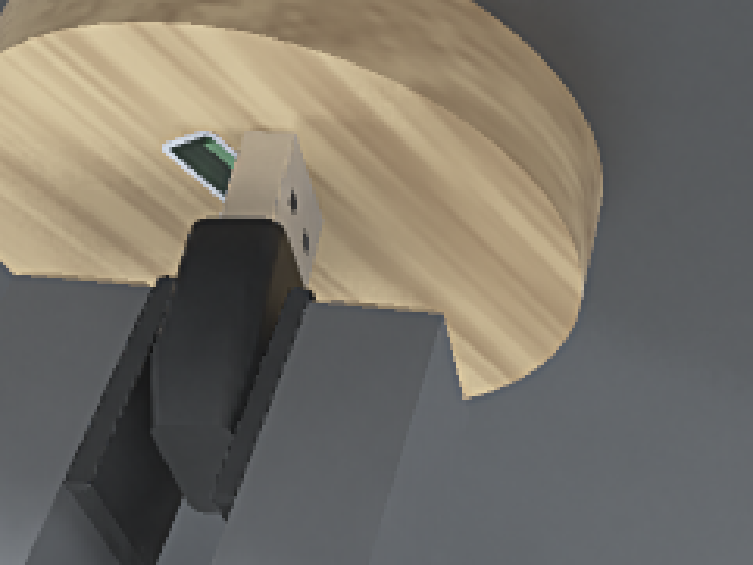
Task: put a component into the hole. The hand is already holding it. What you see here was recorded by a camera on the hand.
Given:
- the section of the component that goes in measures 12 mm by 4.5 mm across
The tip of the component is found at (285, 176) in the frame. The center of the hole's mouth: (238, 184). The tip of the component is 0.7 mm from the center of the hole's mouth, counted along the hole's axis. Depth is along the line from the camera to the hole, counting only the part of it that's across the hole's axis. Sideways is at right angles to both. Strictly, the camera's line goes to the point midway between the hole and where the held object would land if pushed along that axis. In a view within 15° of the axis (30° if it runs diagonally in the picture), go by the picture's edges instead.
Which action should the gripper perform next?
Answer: Swing the component's tail end 4 degrees to the left and 6 degrees away from the viewer, pivoting on its tip. Turn it 29 degrees anticlockwise, as seen from its tail end. Move the component 3.5 mm to the left and 4.5 mm away from the viewer. Then push it straight in.

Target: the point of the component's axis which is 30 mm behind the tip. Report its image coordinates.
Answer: (214, 451)

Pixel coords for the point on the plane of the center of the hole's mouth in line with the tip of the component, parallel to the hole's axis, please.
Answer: (287, 171)
